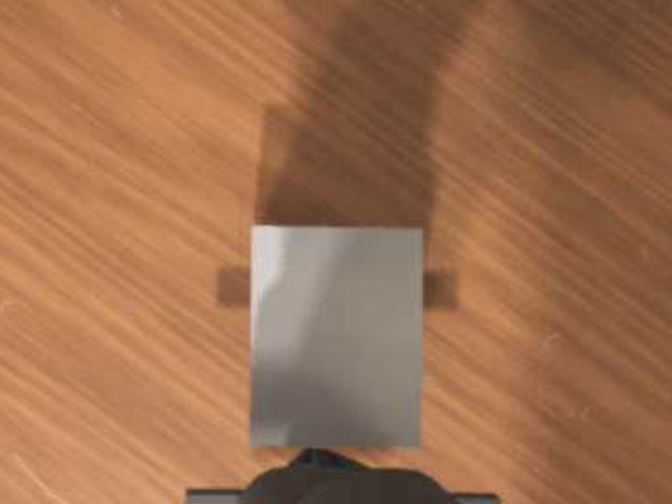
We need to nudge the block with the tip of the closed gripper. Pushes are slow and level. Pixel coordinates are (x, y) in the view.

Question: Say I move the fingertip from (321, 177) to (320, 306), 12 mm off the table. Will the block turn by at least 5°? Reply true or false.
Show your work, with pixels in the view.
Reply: In the view, it goes mostly down.
The center of mass is at (325, 332). Projected to the push's height, it's at (318, 330).
The push's line passes through the center of mass.
Pushing down, through the center of mass, slides it with almost no turn.
Answer: false
